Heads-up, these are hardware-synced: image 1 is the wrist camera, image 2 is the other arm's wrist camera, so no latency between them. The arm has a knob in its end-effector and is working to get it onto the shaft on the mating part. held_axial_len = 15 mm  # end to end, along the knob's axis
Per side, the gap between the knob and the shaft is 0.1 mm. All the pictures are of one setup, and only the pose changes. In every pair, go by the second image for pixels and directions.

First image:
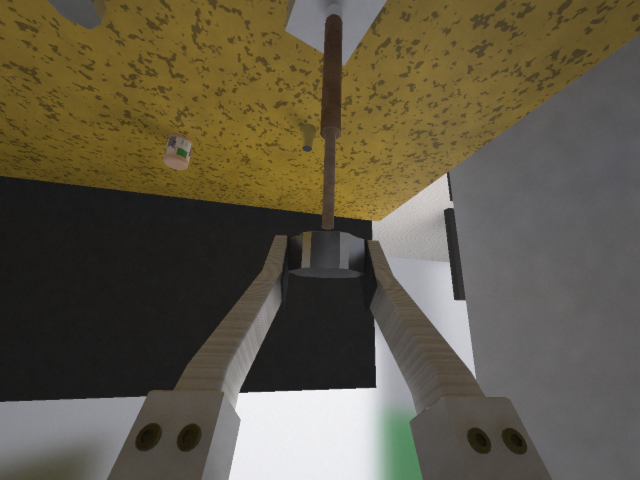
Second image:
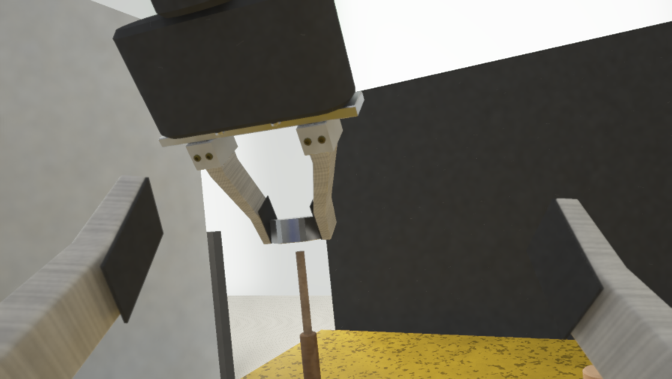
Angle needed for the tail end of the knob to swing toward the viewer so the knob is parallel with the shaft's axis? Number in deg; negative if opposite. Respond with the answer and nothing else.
0

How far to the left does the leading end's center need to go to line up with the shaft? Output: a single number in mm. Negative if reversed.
0.0

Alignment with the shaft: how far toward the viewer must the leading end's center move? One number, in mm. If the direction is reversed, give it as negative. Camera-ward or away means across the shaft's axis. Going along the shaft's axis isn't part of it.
0.0
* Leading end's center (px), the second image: [298, 240]
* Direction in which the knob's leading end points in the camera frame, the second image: [0.10, 0.99, -0.02]
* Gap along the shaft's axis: 7.2 mm

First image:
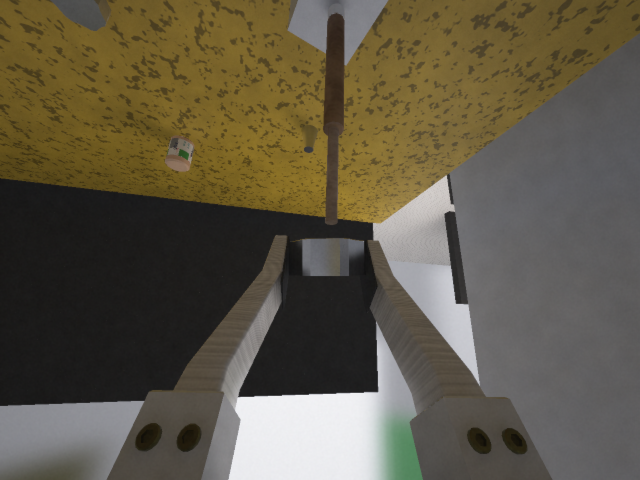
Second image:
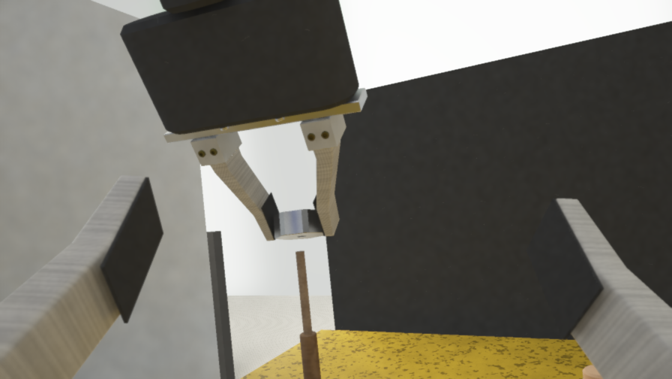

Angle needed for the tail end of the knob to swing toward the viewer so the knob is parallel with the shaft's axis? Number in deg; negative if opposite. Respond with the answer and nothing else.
10

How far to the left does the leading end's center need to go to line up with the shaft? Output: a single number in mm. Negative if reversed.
2.1

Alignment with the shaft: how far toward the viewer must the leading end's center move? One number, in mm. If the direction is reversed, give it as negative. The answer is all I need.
0.5
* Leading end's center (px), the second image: [301, 236]
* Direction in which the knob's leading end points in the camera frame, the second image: [0.10, 0.97, -0.20]
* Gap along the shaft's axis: 9.5 mm

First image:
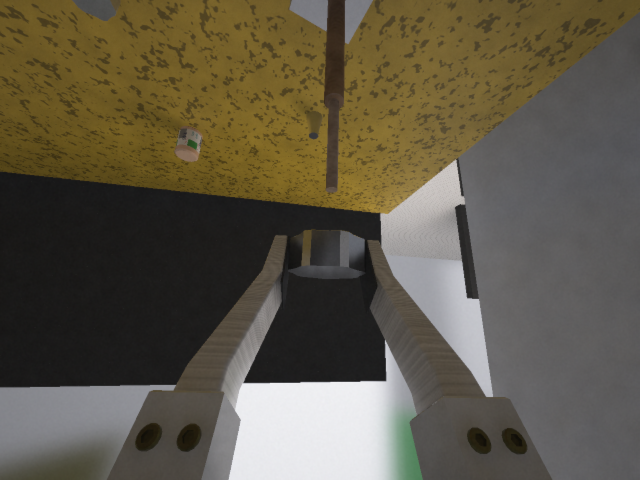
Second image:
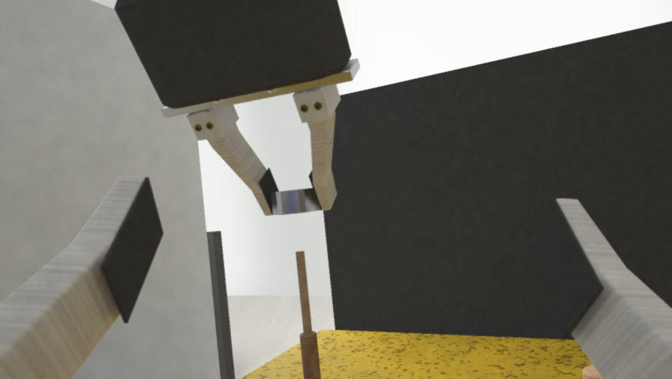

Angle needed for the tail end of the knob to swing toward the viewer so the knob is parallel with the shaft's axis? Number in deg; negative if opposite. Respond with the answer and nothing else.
-2

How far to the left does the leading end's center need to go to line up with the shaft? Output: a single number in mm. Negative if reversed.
2.3

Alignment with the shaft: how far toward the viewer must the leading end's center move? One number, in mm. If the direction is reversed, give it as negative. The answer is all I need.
2.5
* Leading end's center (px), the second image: [299, 212]
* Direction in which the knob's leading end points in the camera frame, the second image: [0.11, 0.99, 0.01]
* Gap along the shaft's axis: 25.4 mm
